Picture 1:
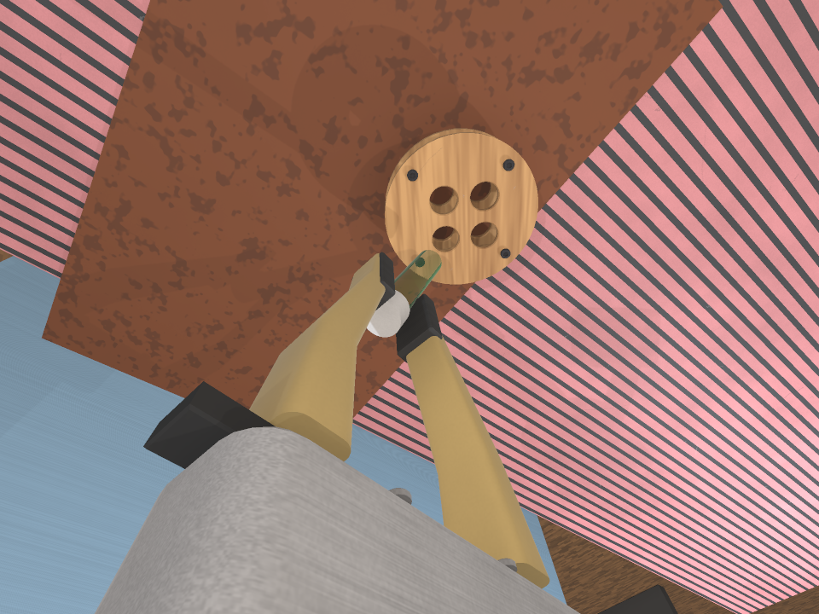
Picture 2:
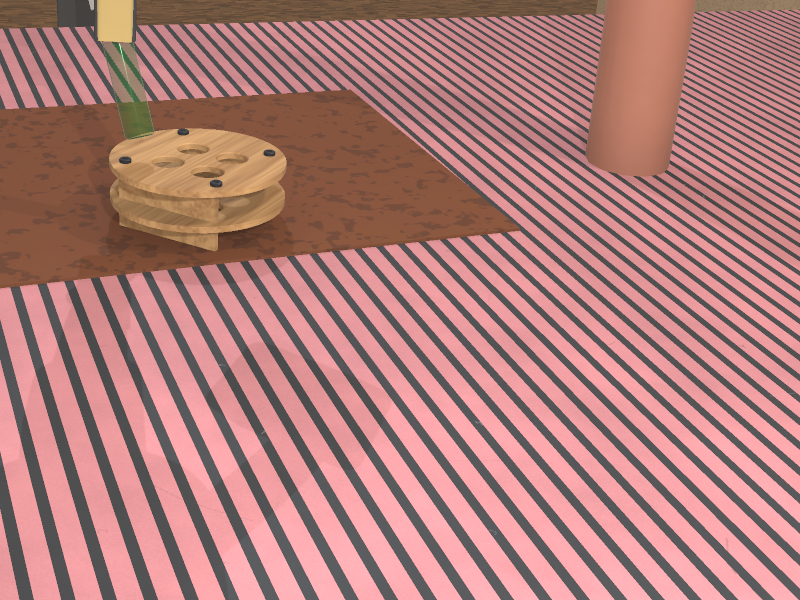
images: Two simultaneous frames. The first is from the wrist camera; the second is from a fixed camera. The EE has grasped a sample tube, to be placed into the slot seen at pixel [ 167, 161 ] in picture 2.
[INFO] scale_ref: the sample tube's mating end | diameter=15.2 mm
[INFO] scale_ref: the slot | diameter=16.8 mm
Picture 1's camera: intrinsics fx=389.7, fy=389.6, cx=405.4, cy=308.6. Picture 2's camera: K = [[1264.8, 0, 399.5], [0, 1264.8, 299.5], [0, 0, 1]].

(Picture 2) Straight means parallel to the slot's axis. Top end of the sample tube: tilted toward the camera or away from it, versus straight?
Away

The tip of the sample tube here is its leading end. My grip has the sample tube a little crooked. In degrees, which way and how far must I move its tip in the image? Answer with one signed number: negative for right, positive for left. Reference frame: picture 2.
13°

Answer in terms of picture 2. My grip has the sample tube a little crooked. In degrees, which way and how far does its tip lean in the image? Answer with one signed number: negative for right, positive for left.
-13°

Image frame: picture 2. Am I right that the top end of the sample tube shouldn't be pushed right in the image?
No

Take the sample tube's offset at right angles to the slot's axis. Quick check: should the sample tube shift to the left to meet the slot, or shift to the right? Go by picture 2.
It should shift to the right.
